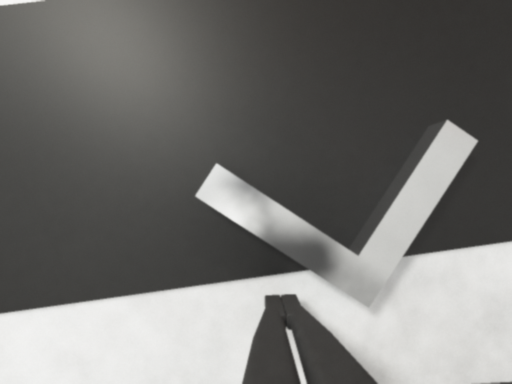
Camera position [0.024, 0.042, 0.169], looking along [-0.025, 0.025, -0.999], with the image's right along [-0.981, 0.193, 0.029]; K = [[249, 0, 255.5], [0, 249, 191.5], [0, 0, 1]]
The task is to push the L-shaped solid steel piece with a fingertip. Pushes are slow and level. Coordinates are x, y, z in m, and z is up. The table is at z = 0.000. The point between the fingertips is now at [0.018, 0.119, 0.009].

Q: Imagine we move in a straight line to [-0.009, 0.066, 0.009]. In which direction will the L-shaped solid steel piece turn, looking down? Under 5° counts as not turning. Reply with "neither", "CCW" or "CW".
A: CW
